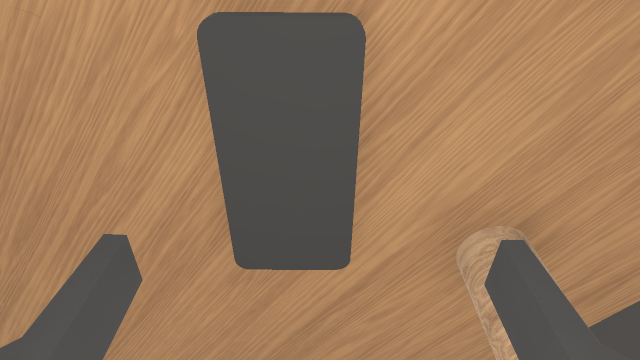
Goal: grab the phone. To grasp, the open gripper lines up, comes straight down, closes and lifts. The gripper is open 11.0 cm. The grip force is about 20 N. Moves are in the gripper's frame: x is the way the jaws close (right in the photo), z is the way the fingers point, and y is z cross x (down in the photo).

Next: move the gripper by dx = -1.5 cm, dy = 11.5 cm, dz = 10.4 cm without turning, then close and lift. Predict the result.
It slips out as the fingers close.

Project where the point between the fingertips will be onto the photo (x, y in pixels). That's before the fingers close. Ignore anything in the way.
[293, 267]

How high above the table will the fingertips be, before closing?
0.4 cm

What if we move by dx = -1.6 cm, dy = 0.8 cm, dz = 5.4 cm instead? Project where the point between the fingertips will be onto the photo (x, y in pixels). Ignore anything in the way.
[278, 183]

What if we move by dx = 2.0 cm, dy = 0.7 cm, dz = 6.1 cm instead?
[358, 174]
